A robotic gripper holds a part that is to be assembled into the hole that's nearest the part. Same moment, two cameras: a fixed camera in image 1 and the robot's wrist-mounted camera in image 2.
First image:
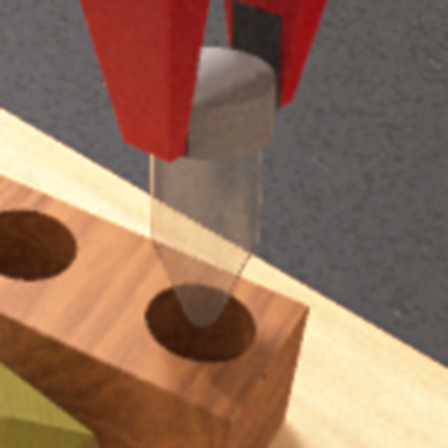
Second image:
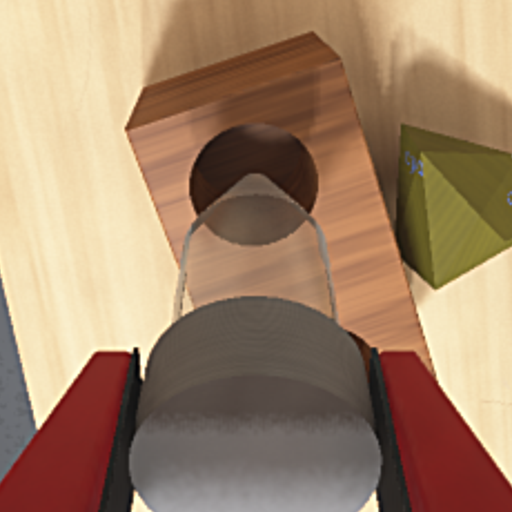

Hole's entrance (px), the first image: [200, 322]
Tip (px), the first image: [202, 318]
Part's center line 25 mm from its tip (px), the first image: [204, 234]
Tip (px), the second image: [255, 186]
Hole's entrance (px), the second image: [254, 186]
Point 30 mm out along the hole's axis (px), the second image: [264, 243]
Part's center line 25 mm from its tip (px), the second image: [255, 257]
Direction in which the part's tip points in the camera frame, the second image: [0.00, -0.42, 0.91]
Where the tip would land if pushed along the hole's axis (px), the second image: [254, 184]
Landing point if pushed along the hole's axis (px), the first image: [201, 323]

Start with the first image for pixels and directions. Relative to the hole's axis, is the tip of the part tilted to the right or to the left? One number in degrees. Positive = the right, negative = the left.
7

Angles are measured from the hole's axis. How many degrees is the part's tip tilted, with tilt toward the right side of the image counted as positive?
7°

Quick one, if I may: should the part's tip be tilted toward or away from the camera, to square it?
Away
